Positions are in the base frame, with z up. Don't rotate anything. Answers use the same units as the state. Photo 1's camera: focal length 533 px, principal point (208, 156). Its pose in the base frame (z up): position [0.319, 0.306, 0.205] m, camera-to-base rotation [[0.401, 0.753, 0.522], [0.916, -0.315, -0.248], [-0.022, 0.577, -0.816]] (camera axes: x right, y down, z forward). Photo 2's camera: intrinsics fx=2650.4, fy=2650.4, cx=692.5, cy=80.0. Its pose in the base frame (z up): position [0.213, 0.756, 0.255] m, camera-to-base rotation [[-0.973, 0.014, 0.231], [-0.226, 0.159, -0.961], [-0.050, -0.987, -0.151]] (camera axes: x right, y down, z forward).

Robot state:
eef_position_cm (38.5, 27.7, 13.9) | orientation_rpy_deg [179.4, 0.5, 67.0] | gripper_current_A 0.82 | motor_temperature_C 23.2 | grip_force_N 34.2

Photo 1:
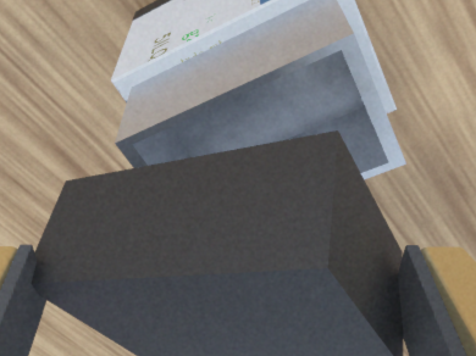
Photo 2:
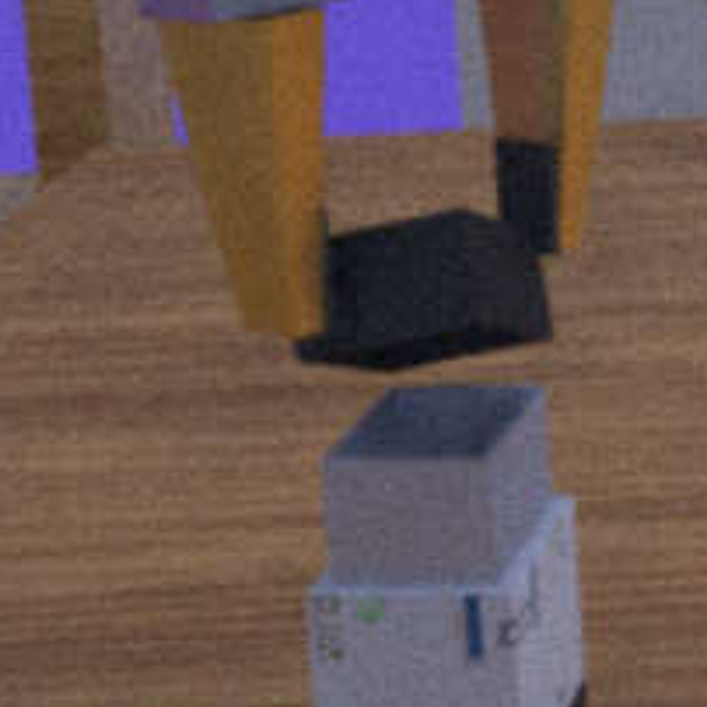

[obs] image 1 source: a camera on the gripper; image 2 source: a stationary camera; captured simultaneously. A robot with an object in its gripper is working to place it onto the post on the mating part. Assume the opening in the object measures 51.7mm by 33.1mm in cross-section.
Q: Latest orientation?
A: [179.4, 0.5, 67.0]
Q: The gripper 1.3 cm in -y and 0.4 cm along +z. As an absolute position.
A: (38.5, 26.4, 14.3)
